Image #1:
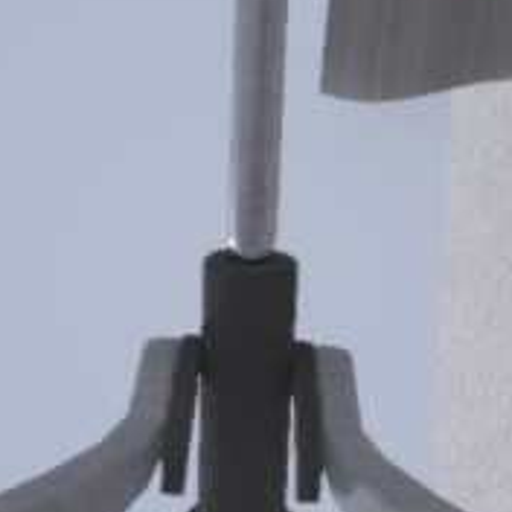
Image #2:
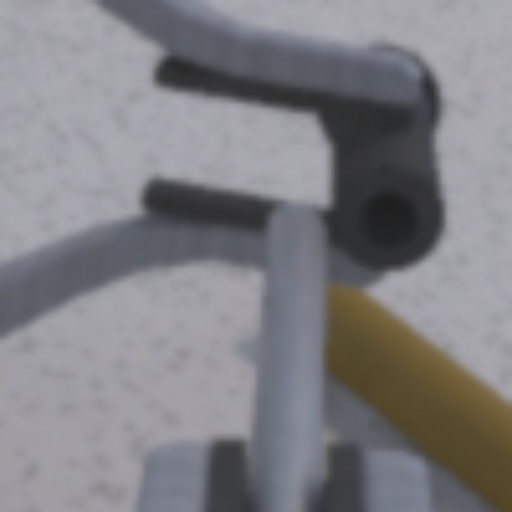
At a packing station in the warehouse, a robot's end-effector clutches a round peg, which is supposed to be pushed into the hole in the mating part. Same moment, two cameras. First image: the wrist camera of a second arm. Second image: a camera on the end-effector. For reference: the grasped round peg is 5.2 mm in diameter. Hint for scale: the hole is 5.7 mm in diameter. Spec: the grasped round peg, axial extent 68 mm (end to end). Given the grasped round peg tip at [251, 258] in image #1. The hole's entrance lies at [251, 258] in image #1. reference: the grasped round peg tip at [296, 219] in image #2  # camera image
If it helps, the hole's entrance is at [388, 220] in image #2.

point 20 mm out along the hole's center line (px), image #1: [257, 83]
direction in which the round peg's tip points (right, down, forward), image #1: [-0.03, 0.95, 0.30]
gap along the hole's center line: 2.6 mm
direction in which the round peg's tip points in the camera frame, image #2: [0.03, -0.44, 0.90]
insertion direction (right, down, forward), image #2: [0.03, -0.44, 0.90]
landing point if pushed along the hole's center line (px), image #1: [250, 281]
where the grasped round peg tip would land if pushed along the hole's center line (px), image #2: [296, 208]

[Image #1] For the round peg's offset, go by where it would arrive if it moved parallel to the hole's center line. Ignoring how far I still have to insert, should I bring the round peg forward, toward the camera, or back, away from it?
I should bring it back.

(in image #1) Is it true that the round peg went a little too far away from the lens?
No
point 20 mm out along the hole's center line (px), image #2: [394, 307]
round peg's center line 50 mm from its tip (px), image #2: [285, 488]

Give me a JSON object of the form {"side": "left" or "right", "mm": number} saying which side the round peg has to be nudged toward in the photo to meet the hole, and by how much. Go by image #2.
{"side": "right", "mm": 8.6}

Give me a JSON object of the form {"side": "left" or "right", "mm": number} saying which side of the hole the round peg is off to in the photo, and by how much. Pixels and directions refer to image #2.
{"side": "left", "mm": 8.6}
